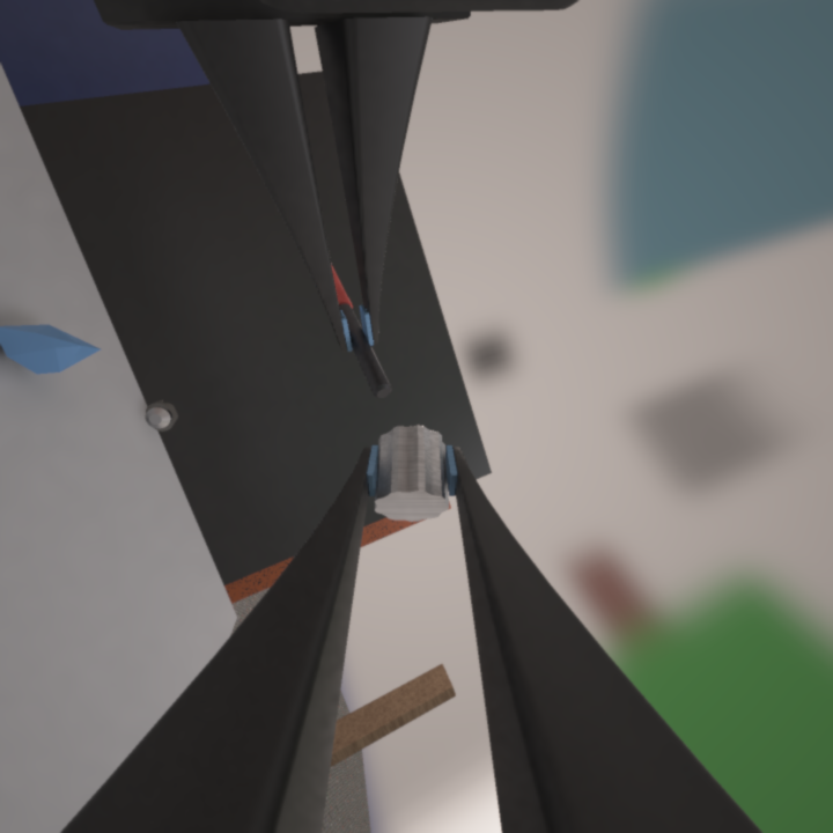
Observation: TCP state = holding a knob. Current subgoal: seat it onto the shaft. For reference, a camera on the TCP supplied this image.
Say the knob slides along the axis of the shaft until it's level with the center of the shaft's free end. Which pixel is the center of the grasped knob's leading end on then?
[383, 385]
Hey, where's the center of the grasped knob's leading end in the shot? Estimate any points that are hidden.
[411, 444]
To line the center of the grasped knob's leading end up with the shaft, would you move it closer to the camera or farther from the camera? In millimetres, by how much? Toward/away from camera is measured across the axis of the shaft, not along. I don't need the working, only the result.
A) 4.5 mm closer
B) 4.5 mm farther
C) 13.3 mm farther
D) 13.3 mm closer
B
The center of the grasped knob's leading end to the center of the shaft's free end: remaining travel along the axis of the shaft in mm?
30.2 mm
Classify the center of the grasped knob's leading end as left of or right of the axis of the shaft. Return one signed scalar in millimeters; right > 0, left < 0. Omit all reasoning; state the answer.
1.4
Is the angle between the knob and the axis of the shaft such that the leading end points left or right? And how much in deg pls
Right, 22 deg
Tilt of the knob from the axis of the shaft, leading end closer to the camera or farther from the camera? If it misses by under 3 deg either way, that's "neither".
Farther
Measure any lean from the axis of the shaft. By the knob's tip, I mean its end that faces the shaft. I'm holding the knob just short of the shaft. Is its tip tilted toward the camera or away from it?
Away from the camera.
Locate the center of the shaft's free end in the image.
[383, 393]
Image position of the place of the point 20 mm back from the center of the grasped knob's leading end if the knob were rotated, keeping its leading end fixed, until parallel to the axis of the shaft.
[434, 491]
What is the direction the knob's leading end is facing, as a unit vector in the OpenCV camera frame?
[-0.01, -0.79, 0.61]
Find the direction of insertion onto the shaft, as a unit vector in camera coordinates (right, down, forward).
[-0.39, -0.74, 0.55]
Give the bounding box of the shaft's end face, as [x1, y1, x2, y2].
[377, 388, 389, 398]
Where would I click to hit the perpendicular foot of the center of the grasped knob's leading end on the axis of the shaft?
[410, 451]
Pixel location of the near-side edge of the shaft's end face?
[381, 389]
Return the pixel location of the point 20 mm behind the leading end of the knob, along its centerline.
[411, 495]
